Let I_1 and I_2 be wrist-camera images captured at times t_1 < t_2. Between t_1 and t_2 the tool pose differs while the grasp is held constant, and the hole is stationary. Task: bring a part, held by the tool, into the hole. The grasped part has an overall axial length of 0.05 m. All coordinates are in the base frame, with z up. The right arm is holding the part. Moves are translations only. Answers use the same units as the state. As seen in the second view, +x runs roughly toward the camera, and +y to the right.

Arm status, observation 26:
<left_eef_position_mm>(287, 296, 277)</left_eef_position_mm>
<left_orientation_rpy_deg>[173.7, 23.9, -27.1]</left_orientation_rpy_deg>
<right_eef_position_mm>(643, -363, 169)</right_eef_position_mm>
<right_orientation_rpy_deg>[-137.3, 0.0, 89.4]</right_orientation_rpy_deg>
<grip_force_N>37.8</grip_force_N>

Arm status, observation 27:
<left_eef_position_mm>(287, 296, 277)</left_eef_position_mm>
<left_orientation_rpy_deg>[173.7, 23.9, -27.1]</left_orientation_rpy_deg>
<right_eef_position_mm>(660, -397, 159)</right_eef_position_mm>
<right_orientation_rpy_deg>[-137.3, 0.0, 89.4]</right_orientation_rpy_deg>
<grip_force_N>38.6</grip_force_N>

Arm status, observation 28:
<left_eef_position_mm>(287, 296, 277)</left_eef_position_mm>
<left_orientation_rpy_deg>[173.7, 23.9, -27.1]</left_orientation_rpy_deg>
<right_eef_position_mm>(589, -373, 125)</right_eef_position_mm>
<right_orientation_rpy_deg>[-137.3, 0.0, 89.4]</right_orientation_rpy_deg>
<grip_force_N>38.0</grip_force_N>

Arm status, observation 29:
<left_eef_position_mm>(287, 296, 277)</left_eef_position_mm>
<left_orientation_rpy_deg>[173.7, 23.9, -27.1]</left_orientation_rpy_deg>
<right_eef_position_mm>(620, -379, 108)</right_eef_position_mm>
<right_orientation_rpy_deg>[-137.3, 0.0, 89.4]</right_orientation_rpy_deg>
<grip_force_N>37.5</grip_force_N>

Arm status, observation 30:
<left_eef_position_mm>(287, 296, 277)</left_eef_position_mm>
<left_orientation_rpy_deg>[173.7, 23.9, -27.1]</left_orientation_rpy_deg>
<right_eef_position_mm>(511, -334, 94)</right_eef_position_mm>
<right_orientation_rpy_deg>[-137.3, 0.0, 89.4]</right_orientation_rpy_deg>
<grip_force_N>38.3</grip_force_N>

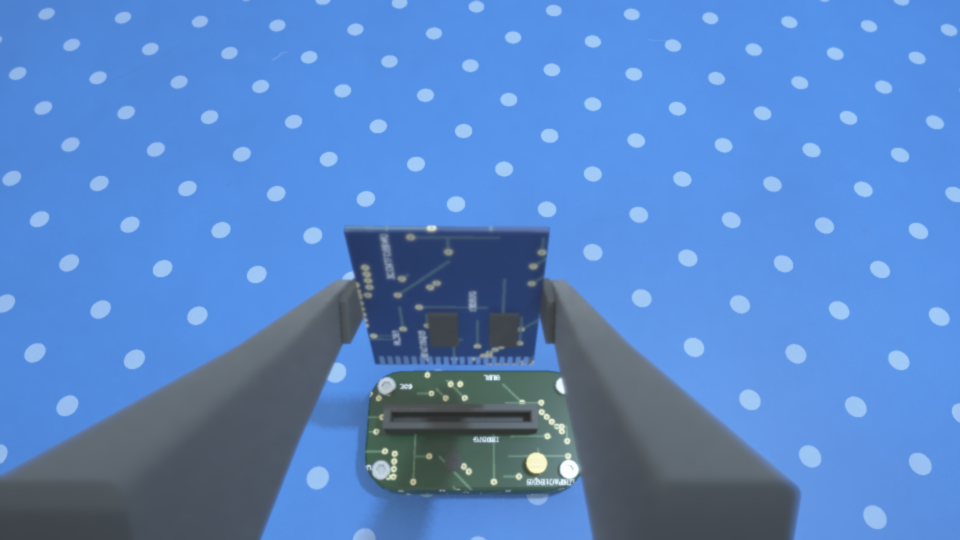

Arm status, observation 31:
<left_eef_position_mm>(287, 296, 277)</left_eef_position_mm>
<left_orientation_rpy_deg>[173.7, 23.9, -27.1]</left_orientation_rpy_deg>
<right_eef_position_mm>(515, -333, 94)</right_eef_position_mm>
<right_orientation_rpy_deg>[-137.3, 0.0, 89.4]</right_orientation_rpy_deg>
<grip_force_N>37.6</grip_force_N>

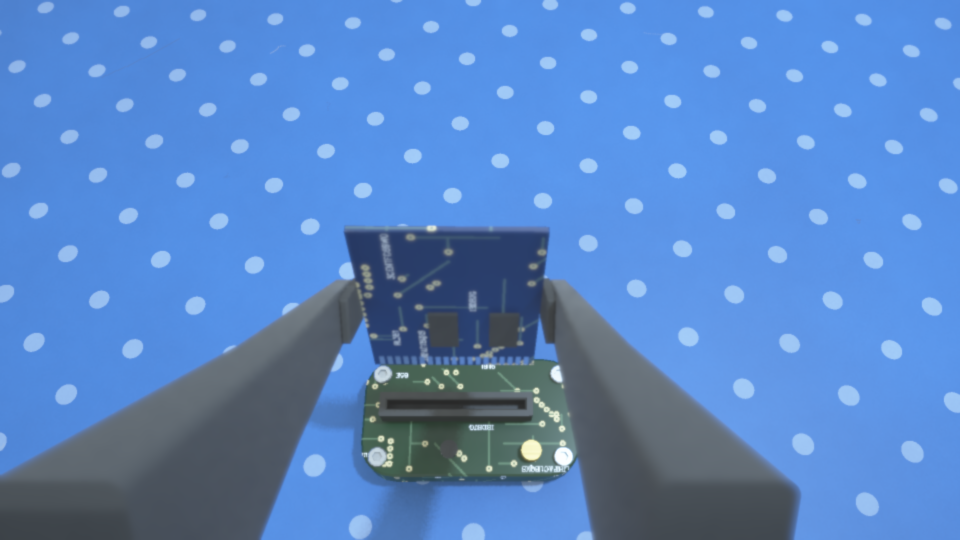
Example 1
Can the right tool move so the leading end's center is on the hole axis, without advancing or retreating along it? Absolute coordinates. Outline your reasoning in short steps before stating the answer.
Now at (515, -333, 94)
Move by (2, -1, 0)
x: 515 + 2 = 517
y: -333 - 1 = -334
z: 94 + 0 = 94
Answer: (517, -334, 94)
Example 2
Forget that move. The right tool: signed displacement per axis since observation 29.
(-105, 46, -14)
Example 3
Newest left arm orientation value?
[173.7, 23.9, -27.1]
